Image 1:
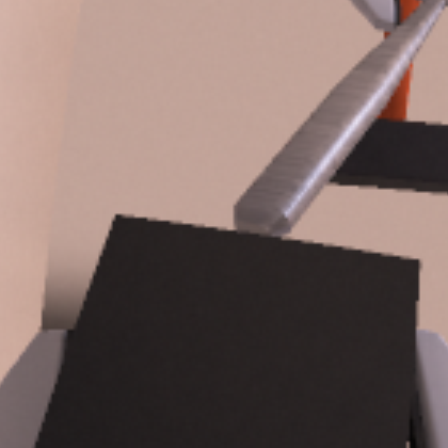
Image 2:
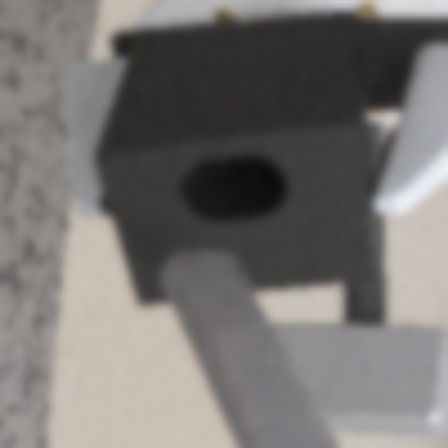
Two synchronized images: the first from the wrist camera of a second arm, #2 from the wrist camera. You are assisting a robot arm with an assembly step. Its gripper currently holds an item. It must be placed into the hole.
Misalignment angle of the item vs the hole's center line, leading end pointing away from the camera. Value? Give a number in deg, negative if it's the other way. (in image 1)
2

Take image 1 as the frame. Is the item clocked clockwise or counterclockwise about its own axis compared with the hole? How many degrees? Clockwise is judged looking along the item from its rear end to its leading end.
clockwise, 18°

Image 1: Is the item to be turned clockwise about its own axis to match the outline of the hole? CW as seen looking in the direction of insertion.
no

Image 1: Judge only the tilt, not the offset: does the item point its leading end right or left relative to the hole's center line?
left

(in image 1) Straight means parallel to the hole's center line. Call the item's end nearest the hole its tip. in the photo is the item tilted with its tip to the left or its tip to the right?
left
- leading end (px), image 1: (251, 231)
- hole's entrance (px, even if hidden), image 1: (260, 325)
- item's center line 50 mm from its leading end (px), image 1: (358, 97)
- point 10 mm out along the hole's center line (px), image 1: (269, 282)
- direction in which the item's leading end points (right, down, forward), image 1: [-0.53, 0.72, -0.45]
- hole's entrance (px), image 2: (233, 189)
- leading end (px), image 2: (193, 261)
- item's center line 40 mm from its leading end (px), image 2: (265, 403)
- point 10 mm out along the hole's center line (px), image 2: (229, 219)
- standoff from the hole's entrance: 2.2 cm
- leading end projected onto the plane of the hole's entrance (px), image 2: (204, 193)
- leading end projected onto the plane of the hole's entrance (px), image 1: (231, 320)
